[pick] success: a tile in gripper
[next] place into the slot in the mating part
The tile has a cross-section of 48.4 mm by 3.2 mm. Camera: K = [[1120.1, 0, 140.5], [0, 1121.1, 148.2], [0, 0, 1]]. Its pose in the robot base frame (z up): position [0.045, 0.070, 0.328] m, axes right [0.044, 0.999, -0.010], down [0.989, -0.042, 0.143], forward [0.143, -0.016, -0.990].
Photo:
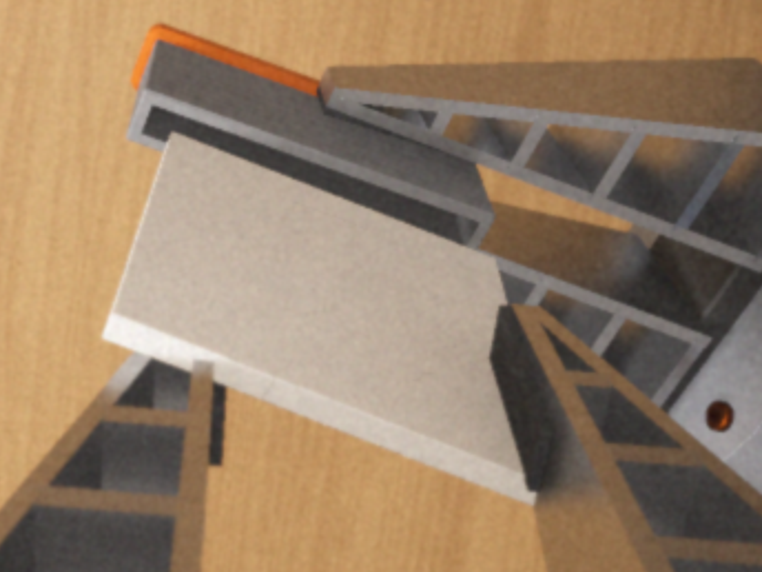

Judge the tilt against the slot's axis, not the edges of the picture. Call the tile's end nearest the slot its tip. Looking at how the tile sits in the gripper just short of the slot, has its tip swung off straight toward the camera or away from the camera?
Its tip has swung 3° away from the camera.
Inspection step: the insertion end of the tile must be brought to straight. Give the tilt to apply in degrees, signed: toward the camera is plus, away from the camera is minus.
3°
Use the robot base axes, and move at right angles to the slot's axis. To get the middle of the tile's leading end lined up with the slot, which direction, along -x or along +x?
-x
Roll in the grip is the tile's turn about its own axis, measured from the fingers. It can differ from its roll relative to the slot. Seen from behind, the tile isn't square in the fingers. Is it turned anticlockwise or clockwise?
clockwise
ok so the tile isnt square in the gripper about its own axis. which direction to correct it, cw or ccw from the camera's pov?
ccw
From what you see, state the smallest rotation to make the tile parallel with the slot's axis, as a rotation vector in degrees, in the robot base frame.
[-3, 3, 1]
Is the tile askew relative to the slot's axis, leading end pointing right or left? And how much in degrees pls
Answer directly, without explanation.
right, 3°
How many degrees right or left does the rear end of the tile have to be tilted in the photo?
3° right.
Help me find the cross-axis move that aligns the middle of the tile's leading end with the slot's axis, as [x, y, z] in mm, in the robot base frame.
[-1.6, -2.4, 0.3]
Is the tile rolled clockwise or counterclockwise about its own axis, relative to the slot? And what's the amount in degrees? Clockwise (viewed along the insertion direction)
0°
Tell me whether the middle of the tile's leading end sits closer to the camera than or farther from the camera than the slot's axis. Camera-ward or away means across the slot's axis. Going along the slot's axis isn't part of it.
farther
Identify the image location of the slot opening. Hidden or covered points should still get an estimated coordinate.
(311, 178)
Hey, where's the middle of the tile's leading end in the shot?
(329, 203)
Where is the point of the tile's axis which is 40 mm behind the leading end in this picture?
(328, 370)
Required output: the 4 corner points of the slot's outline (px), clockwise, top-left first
(152, 104), (480, 222), (464, 249), (140, 133)
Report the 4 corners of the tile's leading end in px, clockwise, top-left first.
(172, 131), (494, 257), (484, 275), (164, 150)
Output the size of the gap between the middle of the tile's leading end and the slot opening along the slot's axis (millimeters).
4 mm
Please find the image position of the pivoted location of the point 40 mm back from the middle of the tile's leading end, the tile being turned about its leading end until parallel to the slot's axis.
(347, 384)
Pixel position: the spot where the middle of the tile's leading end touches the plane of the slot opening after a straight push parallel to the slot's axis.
(327, 188)
